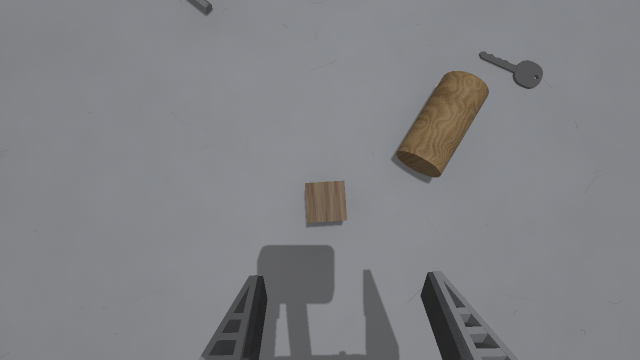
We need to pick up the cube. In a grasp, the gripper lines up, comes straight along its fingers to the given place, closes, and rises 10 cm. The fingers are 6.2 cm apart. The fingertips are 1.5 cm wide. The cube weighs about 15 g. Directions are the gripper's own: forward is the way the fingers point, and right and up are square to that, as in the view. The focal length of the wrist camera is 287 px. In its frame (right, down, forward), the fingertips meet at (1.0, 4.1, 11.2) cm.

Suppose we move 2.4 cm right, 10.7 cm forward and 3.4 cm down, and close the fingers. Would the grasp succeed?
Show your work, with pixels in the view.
Open fingertips: (321, 192) and (401, 190)
Their height above the table: 2.1 cm
Way in: a finger hits the cube at (315, 214).
Answer: No.
